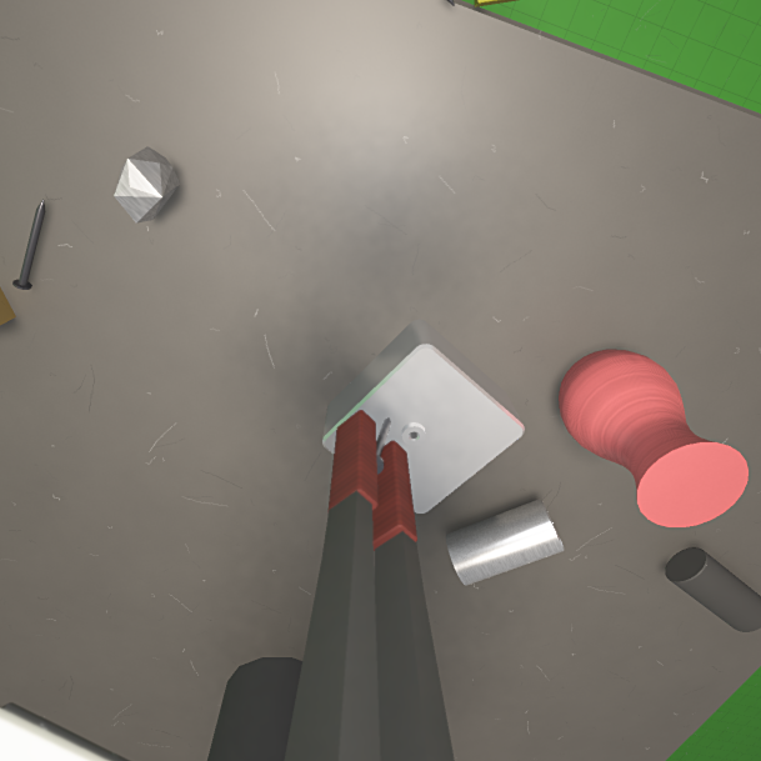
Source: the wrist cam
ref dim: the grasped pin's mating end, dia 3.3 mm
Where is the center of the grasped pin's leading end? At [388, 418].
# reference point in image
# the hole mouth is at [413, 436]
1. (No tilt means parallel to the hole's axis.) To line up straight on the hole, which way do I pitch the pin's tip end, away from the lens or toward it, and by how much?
Toward the lens, 12°
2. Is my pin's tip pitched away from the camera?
Yes.
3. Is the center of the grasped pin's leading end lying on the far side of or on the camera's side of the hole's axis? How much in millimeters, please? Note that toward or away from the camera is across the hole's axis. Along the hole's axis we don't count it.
camera's side, 17.9 mm
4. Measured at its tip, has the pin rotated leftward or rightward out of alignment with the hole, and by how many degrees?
Rightward, 8°
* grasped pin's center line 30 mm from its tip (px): [378, 449]
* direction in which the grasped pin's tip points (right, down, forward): [0.16, -0.24, 0.96]
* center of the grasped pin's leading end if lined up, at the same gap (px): [416, 450]
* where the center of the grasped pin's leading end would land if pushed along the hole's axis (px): [387, 404]
